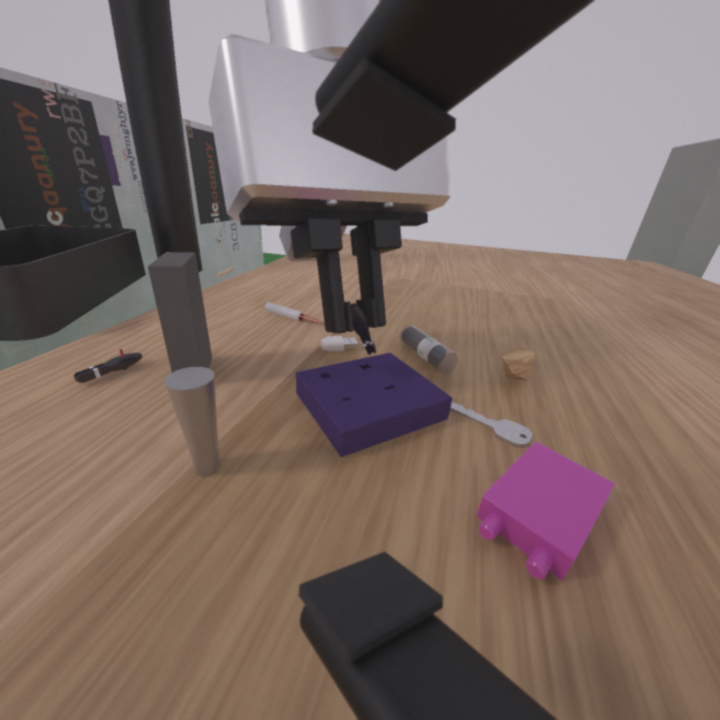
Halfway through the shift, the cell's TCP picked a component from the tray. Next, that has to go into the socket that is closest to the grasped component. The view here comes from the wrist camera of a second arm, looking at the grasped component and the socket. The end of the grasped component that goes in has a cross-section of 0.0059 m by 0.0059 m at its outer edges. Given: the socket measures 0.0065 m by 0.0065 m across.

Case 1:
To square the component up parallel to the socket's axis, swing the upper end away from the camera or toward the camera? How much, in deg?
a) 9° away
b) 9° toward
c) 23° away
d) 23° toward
c
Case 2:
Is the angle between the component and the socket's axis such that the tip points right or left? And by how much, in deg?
Right, 21°
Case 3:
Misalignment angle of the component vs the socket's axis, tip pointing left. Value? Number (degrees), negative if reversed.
-21
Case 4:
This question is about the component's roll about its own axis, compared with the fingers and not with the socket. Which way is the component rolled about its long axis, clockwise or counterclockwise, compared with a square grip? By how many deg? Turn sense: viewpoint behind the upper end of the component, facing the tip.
Unclear from this view: somewhere between 55° clockwise and 3° clockwise. A closer look or another angle would help.
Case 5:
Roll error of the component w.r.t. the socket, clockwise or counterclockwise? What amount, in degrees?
Unclear from this view: somewhere between 55° clockwise and 2° clockwise. I'd look again from closer, or from another side.
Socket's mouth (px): [365, 366]
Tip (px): [372, 351]
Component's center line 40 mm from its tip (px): [352, 307]
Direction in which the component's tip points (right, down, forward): [0.32, 0.63, 0.71]
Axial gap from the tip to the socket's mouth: 12.0 mm
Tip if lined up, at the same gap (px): [366, 350]
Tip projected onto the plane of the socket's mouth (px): [371, 367]
